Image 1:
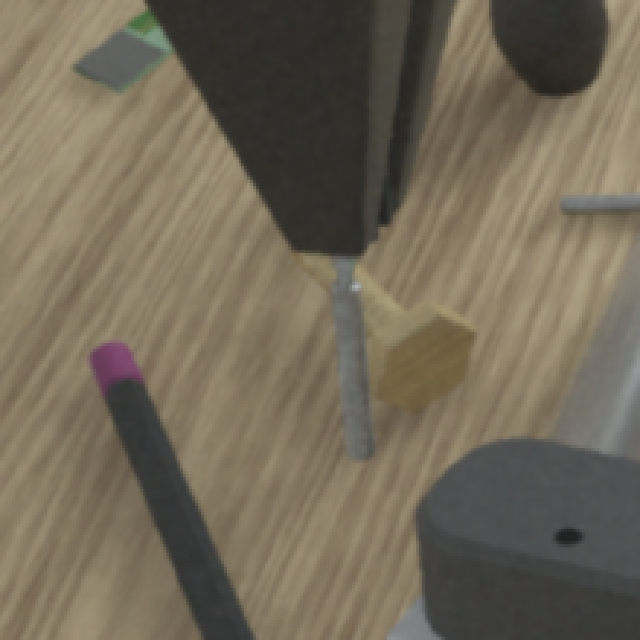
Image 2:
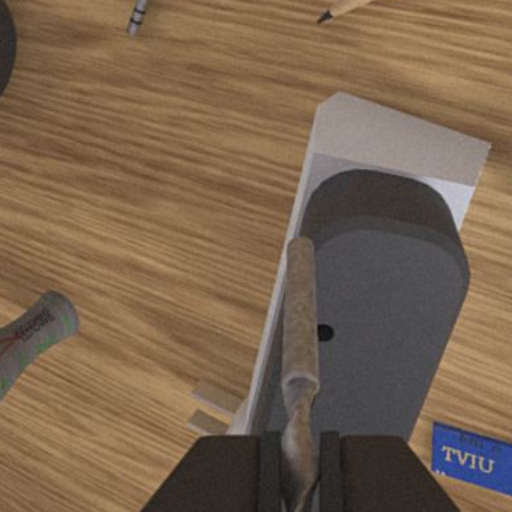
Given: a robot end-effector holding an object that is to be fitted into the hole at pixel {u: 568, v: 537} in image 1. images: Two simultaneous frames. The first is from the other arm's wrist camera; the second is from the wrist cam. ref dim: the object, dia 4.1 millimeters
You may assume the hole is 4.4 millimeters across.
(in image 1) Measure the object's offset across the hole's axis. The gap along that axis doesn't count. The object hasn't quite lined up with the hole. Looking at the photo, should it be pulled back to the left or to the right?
It should be pulled back to the right.
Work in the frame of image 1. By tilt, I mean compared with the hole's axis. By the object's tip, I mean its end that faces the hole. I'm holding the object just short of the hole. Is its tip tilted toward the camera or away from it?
Toward the camera.
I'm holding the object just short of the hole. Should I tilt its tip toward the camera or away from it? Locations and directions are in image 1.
Away from the camera.
